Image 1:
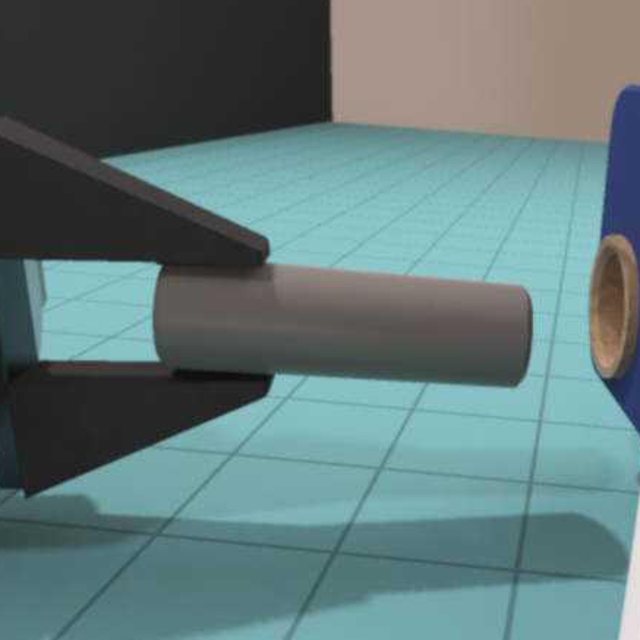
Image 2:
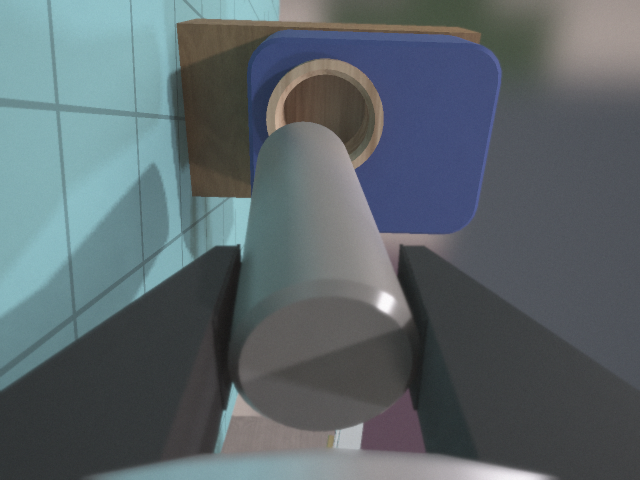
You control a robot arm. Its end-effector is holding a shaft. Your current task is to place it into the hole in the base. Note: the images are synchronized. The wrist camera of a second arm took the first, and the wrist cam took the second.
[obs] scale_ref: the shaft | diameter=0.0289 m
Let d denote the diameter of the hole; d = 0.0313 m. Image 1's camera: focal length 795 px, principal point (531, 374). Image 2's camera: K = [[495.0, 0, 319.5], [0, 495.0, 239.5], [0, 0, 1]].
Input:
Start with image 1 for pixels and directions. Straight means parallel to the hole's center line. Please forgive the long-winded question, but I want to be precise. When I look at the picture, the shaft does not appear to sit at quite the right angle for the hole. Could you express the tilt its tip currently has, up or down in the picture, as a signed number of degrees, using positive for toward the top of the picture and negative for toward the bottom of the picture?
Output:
-3.7°
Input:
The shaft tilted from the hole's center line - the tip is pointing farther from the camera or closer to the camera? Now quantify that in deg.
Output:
1.2° farther
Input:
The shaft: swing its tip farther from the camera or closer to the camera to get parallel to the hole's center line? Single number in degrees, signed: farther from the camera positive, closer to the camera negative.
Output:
-1.2
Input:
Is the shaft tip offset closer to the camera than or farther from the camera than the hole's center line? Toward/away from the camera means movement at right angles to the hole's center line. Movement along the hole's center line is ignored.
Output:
Closer
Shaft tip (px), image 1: (523, 337)
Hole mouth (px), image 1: (606, 307)
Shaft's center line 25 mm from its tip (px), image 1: (433, 330)
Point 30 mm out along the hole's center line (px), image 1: (504, 305)
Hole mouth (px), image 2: (324, 121)
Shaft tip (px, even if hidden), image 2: (303, 166)
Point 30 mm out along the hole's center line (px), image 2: (325, 145)
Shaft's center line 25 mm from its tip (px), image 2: (306, 196)
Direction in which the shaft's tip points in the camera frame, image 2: [-0.07, -0.45, 0.89]
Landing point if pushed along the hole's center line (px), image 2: (305, 143)
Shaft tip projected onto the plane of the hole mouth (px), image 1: (611, 338)
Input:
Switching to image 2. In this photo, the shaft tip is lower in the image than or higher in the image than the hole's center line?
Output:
Lower
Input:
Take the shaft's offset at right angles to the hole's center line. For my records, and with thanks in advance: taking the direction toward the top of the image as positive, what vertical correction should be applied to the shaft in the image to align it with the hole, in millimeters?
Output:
+7.9 mm
